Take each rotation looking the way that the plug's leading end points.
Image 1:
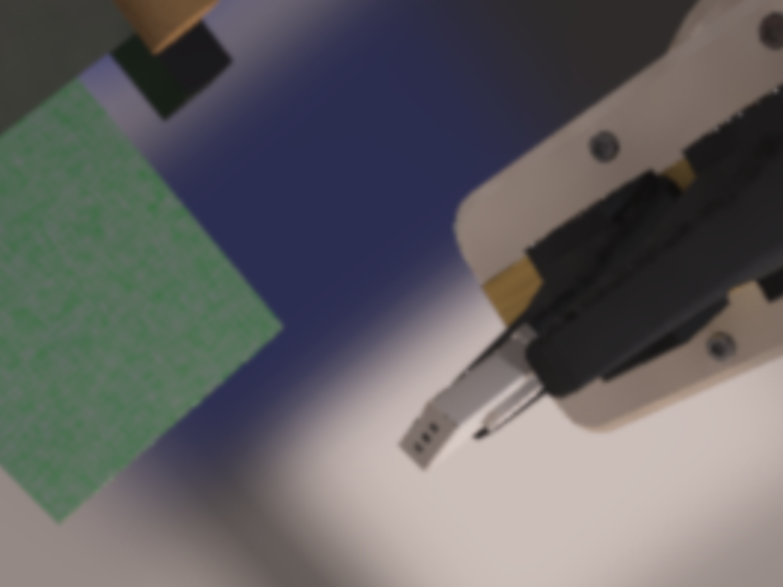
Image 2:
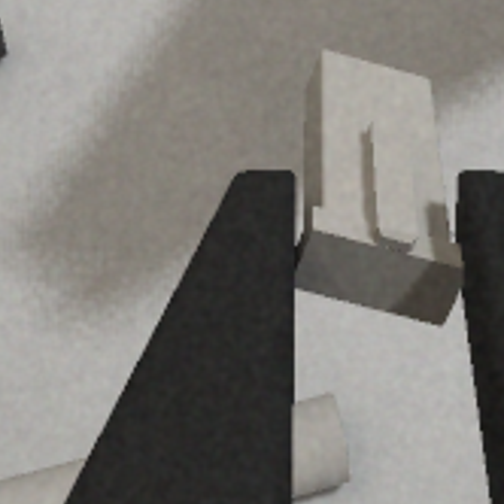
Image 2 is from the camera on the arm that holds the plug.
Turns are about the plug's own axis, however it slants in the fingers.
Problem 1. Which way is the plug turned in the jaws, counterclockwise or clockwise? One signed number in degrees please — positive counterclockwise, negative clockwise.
-18.2

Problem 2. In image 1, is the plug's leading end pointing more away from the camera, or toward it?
toward

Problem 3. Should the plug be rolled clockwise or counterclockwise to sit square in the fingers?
counterclockwise
